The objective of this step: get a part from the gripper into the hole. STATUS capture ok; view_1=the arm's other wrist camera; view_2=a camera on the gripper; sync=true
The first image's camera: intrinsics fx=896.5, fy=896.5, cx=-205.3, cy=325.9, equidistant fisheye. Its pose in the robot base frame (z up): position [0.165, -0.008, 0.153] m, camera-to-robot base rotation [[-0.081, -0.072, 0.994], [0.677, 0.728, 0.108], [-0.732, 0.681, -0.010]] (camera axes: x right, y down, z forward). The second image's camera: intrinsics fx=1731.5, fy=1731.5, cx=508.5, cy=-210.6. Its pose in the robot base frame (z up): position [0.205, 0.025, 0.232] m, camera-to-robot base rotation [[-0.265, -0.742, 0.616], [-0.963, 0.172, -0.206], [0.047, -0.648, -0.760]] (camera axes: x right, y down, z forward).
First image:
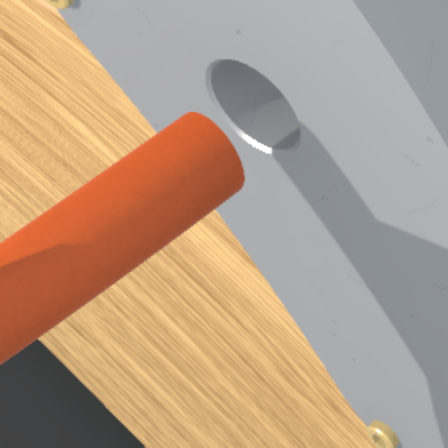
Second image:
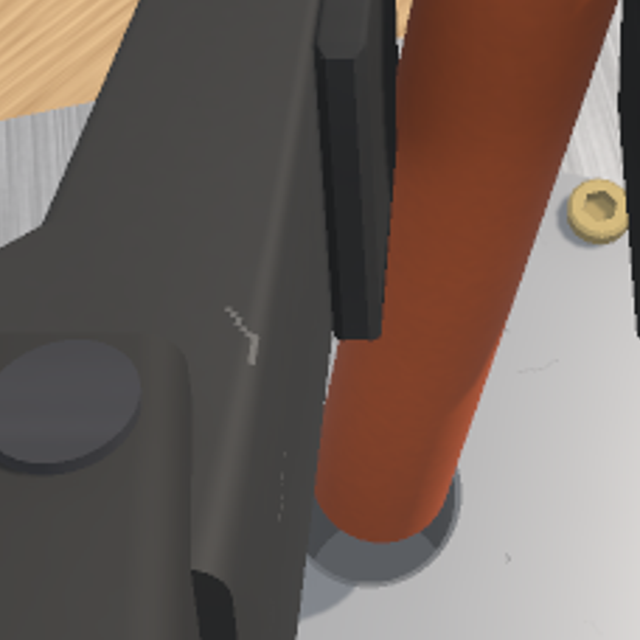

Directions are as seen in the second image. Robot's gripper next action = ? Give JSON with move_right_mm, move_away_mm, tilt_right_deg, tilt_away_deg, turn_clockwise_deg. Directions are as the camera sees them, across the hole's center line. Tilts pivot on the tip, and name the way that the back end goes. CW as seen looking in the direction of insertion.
{"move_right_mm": -0.6, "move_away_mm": 1.4, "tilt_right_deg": -8, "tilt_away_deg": -5, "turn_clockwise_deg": 0}
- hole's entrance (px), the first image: (252, 108)
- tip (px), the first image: (212, 152)
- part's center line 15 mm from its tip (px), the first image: (104, 230)
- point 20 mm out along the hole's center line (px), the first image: (137, 229)
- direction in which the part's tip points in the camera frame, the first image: [0.83, -0.56, -0.03]
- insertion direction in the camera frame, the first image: [0.73, -0.68, 0.01]
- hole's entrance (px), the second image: (372, 493)
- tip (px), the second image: (380, 473)
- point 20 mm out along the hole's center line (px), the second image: (368, 390)
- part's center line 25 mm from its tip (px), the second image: (431, 293)
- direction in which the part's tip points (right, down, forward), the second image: [-0.17, 0.71, 0.69]
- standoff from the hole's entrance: 8.3 mm
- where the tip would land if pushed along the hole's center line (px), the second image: (381, 512)
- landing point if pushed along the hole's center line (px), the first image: (257, 103)

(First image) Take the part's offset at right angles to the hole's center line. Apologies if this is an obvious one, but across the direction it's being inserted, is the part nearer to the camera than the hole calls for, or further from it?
nearer

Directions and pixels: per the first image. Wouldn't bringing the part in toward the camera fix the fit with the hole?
No

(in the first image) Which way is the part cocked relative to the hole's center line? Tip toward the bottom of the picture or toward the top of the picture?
down
